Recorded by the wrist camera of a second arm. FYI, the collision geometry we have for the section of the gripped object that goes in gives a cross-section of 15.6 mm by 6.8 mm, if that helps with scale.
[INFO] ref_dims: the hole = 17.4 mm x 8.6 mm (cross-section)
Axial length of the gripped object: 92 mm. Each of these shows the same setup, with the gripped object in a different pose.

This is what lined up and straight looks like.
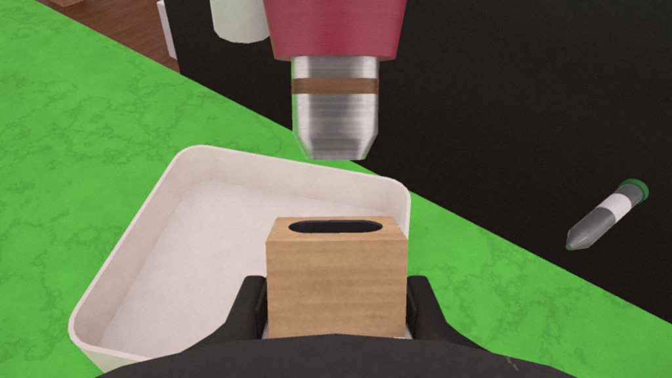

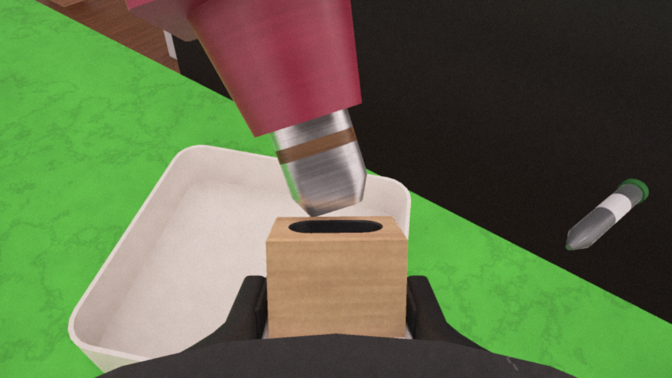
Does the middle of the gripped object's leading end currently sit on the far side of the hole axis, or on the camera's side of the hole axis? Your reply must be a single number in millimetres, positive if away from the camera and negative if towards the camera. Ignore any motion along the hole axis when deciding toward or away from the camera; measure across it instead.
3
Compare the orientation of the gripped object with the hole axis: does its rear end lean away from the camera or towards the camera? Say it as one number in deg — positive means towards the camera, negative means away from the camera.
0.4
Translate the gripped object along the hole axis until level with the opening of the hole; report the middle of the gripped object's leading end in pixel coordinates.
(336, 221)

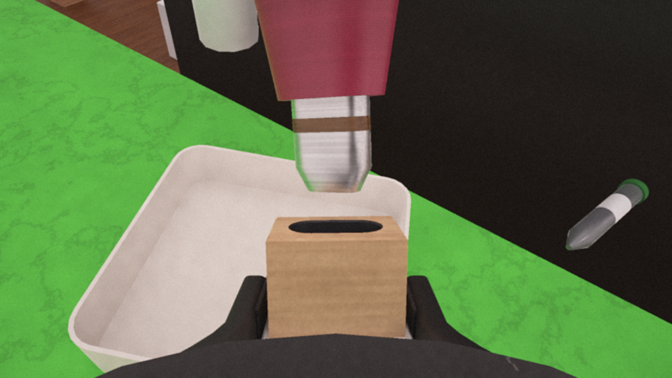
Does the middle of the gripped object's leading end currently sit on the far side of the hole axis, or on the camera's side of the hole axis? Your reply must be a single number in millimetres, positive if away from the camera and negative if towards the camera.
4
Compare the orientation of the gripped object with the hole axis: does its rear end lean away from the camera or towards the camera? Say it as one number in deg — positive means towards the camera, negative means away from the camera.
0.3
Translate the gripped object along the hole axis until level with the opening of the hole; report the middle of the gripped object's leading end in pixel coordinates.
(334, 220)

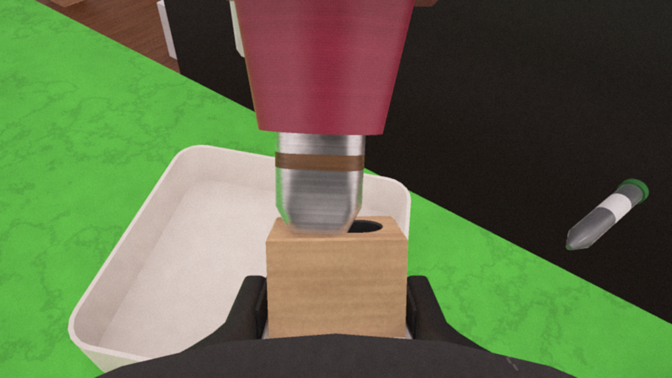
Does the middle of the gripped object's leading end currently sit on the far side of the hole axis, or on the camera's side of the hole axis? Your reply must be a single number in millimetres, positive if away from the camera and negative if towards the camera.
-4
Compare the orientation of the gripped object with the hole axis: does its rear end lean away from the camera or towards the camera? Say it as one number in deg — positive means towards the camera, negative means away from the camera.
1.9
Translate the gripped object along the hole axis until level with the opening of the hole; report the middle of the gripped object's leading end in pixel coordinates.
(317, 231)

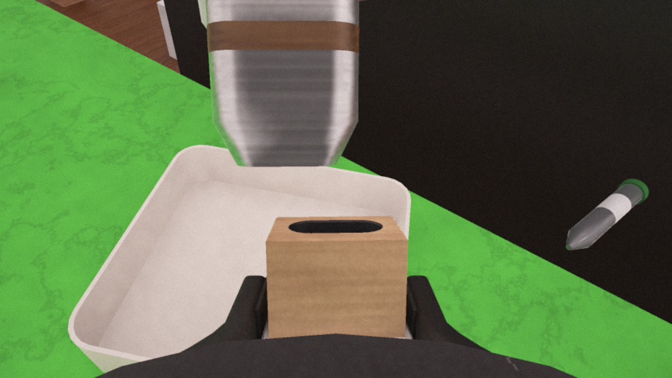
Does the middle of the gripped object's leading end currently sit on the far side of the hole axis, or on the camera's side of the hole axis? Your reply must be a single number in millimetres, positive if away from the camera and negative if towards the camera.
-31
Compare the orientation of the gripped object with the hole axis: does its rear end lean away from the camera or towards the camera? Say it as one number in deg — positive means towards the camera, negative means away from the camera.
0.0
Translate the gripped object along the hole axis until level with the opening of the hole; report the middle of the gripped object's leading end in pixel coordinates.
(290, 297)

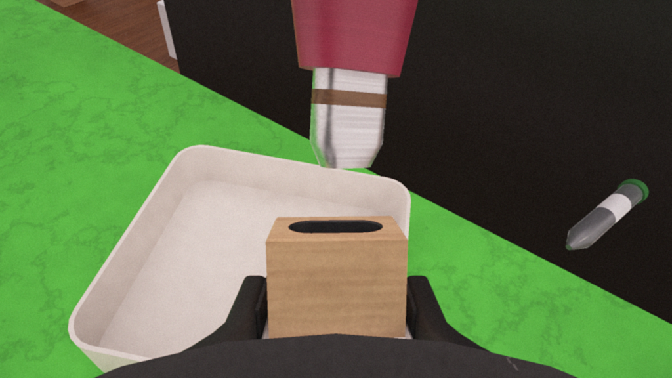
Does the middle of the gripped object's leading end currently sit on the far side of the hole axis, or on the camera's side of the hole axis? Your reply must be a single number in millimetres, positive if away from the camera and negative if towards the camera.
4
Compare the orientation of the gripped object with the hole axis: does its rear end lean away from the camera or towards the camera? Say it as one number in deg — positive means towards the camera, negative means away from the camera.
0.6
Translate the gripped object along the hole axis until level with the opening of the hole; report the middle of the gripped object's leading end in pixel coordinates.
(345, 220)

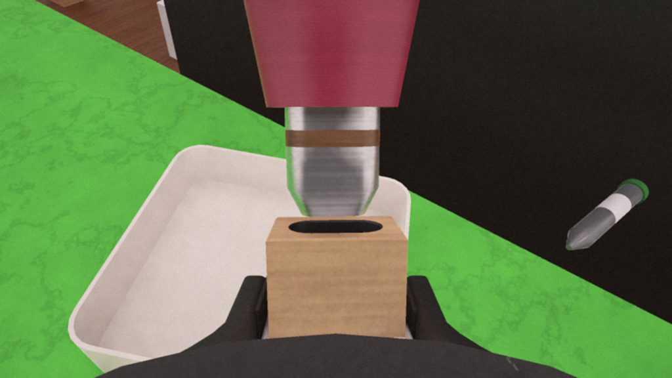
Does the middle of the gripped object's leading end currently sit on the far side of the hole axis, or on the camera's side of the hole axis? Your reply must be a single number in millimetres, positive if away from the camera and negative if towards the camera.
-8
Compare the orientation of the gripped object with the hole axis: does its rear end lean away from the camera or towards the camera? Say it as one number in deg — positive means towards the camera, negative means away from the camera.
0.0
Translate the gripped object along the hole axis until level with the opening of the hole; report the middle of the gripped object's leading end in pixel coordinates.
(333, 237)

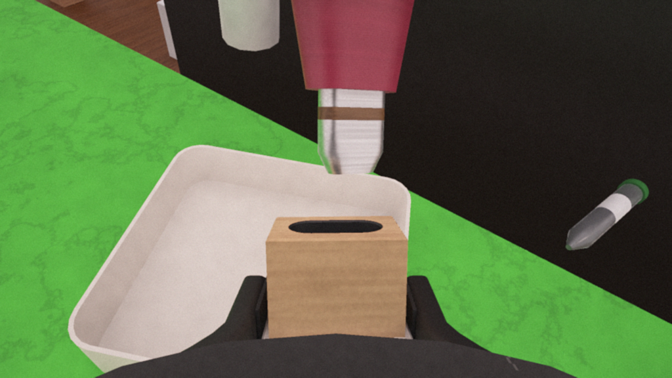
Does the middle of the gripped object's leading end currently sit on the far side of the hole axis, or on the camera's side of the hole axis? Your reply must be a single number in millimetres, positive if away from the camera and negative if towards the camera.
15
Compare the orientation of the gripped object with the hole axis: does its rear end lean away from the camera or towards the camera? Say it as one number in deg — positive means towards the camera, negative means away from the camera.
-0.5
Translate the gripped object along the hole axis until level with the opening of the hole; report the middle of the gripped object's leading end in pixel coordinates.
(350, 208)
